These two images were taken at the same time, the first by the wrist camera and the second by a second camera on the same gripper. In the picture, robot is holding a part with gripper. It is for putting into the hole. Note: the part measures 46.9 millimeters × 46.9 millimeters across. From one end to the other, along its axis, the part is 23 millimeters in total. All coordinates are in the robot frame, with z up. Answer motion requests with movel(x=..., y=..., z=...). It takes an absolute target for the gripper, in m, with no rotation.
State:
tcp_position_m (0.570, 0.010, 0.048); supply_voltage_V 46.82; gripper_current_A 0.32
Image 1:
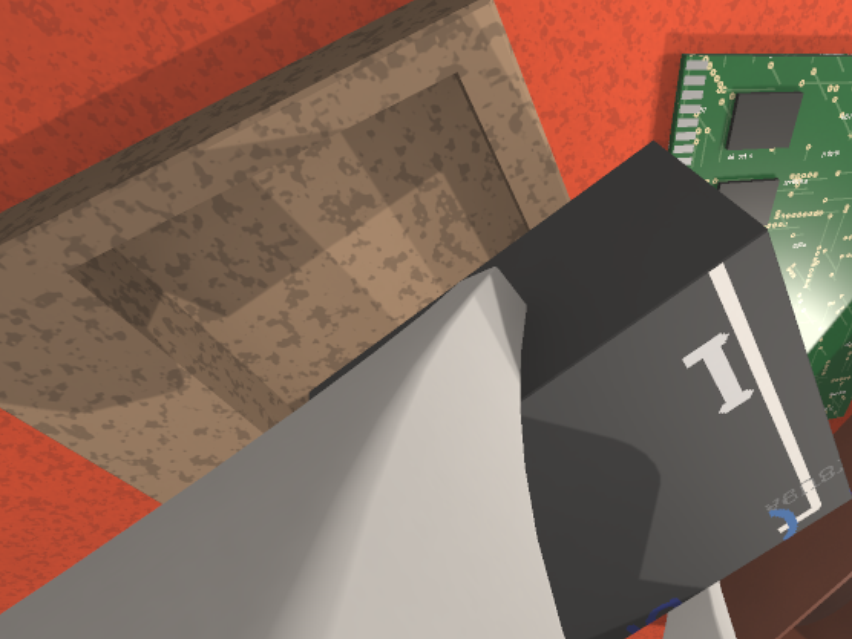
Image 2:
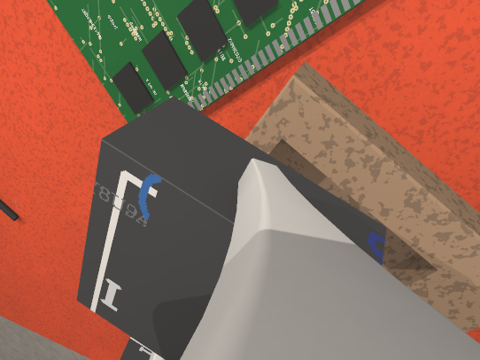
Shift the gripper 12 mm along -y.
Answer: movel(x=0.570, y=-0.002, z=0.048)
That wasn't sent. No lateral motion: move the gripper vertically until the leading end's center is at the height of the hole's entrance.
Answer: movel(x=0.570, y=0.010, z=0.026)
